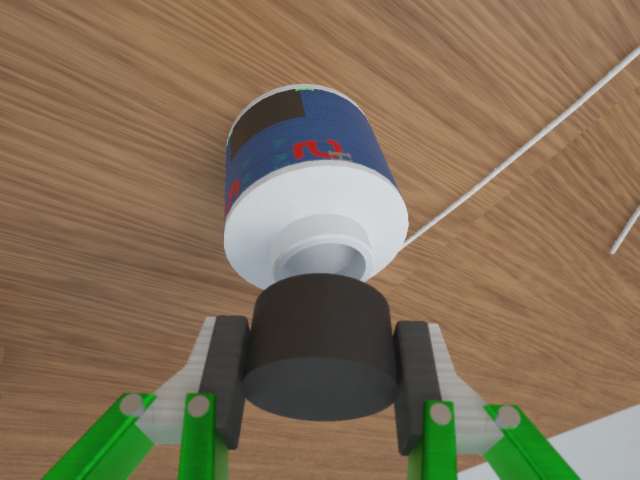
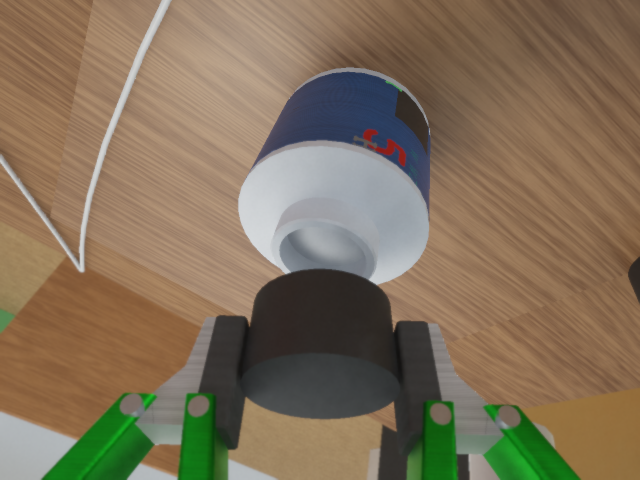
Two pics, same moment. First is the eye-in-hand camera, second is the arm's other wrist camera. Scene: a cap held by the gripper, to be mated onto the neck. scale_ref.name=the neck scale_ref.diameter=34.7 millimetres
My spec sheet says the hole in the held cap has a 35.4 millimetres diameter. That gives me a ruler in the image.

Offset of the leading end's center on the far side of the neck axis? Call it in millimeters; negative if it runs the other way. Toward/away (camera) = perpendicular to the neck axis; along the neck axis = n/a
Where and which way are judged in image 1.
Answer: -2.8
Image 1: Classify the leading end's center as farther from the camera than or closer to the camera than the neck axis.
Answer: Closer
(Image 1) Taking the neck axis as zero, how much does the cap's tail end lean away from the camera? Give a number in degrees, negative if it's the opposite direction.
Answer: -1
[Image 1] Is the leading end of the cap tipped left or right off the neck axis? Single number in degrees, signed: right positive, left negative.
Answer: 10
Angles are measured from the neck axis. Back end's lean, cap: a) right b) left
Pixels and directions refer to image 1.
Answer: b
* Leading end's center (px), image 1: (321, 314)
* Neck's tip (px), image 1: (324, 272)
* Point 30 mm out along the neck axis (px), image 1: (340, 355)
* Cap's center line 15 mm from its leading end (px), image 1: (320, 361)
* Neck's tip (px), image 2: (322, 259)
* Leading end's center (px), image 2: (322, 311)
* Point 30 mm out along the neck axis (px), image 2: (300, 342)
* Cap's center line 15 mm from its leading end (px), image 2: (320, 358)
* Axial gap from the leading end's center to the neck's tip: 17.6 mm
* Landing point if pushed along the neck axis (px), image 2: (332, 265)
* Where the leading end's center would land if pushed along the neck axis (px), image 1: (314, 268)
